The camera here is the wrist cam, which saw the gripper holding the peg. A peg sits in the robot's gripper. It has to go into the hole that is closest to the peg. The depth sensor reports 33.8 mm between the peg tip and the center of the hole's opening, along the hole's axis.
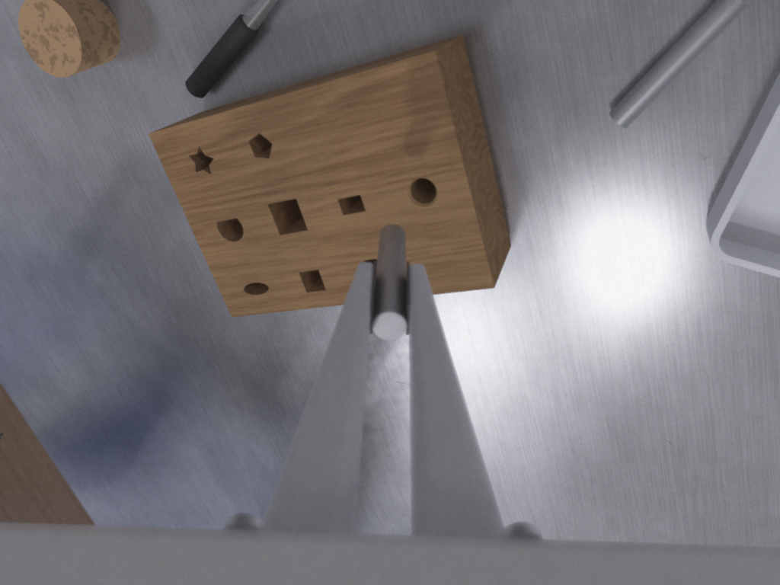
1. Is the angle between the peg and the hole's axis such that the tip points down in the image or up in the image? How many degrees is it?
up, 1°
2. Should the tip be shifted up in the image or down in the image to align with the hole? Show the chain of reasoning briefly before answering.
Tip at [392, 236], hole at [422, 191]
Gap along the axis ≈ 33.8 mm
Pushed straight in, it lands at [423, 196]
Its miss has a component of 4.8 px down in the image
Scale that way ≈ 2.72 px/mm
Offset = 4.8 / 2.72 = 1.8 mm
So: up
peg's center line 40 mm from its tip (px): [390, 308]
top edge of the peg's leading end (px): [392, 224]
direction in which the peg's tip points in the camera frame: [0.02, -0.52, 0.85]
